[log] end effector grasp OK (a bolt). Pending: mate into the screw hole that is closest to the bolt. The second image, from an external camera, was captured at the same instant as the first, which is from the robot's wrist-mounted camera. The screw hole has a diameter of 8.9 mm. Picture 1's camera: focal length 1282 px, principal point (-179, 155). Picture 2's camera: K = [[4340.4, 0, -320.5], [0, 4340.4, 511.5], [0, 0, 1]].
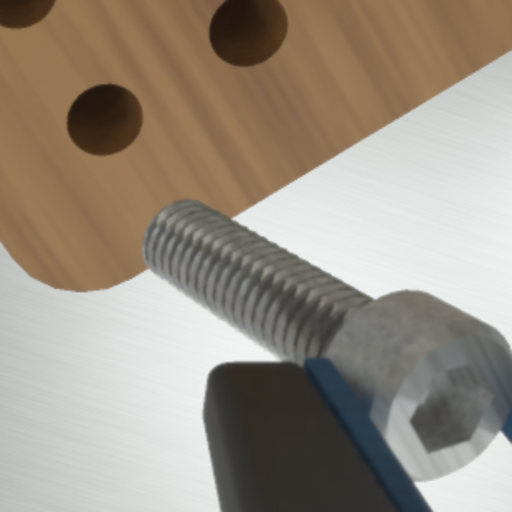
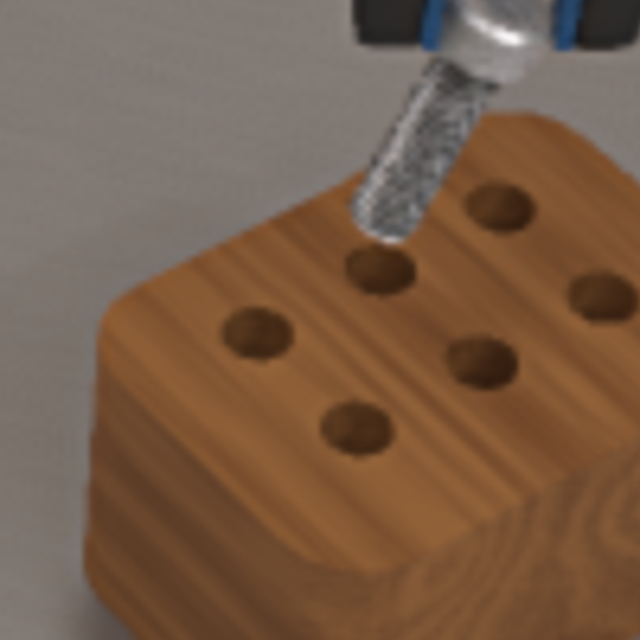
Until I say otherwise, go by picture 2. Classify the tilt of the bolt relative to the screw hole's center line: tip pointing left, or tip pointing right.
Left
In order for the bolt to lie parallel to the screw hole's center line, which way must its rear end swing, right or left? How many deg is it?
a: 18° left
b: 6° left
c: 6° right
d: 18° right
a
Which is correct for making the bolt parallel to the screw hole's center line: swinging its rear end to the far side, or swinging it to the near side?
Near side
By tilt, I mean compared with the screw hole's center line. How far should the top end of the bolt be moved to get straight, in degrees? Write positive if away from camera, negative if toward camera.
-6°
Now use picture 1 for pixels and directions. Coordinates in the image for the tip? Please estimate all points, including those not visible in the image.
(177, 238)
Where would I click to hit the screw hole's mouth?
(104, 120)
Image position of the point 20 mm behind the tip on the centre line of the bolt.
(325, 330)
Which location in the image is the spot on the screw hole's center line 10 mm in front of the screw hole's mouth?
(123, 150)
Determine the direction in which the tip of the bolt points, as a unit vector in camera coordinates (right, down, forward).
[-0.32, -0.29, 0.90]
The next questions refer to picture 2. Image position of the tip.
(380, 218)
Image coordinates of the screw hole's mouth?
(357, 428)
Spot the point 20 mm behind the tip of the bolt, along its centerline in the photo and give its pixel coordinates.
(456, 87)
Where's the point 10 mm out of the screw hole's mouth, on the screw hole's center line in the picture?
(365, 369)
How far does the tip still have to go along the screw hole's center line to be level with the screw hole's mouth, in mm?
33.9 mm
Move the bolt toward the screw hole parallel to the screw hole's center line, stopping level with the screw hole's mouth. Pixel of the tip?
(353, 425)
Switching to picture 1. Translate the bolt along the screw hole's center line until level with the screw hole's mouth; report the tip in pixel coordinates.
(101, 116)
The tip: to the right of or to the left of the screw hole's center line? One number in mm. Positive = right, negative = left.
-0.4
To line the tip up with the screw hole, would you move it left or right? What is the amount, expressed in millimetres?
0.4 mm right
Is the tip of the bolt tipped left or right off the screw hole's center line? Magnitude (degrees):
19° left
